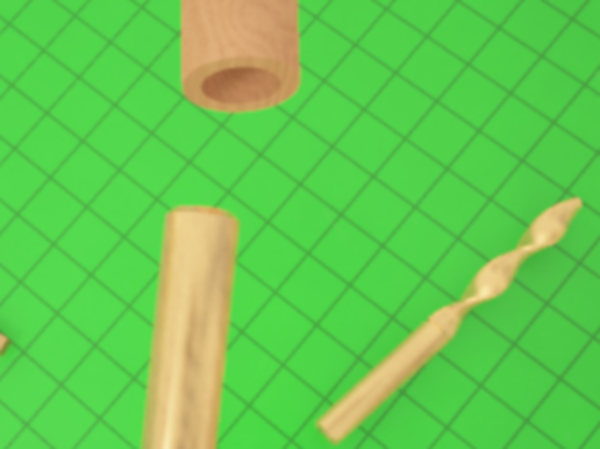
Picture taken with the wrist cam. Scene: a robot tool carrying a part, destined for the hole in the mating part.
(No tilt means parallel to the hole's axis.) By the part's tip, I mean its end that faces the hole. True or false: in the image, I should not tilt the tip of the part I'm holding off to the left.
False
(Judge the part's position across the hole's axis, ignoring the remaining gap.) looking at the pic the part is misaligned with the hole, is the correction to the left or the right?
to the right
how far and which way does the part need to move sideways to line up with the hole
6 mm right
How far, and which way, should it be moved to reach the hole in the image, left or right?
6 mm right
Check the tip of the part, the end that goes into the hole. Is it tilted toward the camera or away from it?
Toward the camera
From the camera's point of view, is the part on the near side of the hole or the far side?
The near side.
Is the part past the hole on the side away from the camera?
No
